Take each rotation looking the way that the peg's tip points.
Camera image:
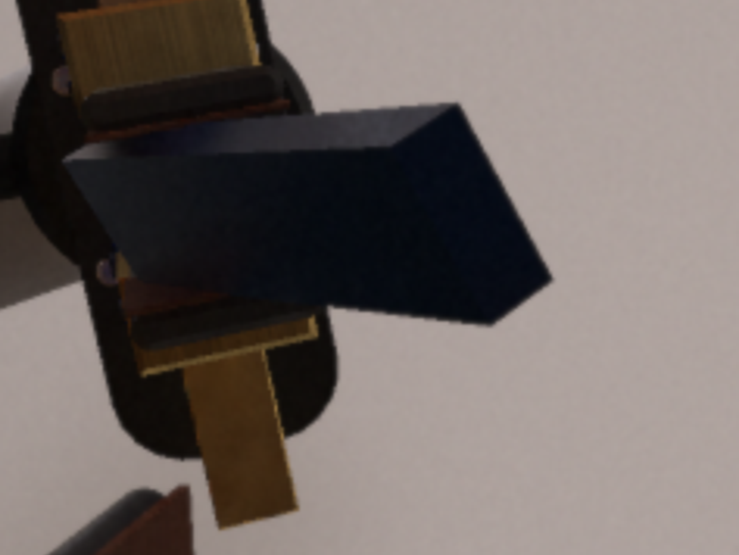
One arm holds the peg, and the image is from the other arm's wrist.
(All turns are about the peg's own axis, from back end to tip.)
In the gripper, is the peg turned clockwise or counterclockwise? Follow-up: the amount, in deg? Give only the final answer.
clockwise, 19°

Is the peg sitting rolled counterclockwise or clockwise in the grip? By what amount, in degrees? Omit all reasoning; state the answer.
clockwise, 19°
